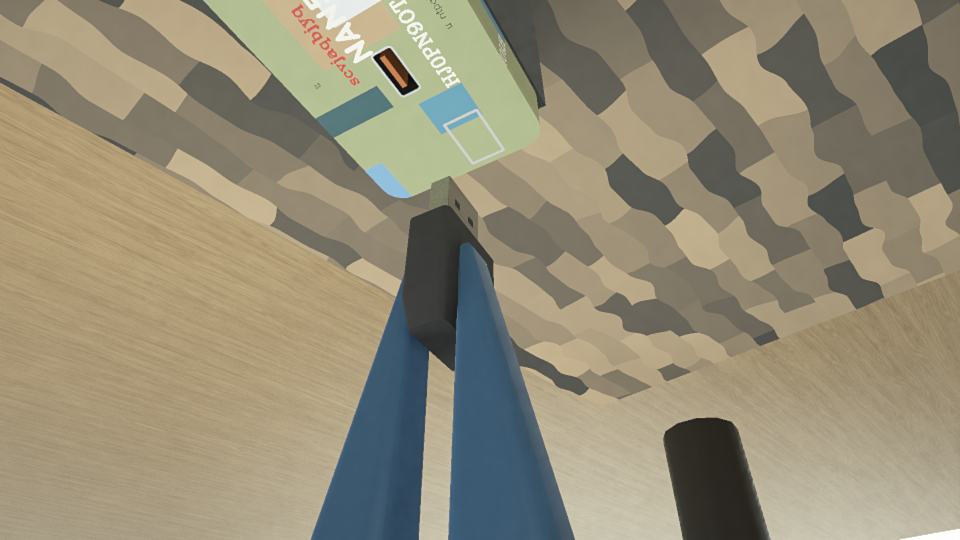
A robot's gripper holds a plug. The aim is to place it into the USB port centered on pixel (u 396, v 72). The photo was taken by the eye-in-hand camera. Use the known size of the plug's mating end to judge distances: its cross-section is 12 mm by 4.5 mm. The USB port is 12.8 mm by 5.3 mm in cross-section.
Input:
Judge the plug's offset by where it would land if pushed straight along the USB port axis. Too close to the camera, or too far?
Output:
Too far.
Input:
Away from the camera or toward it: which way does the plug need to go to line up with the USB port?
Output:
toward
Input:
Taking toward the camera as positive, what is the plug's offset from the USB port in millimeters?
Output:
-1.8 mm
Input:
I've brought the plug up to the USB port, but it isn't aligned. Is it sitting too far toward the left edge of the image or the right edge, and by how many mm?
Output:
The right edge, 15.1 mm
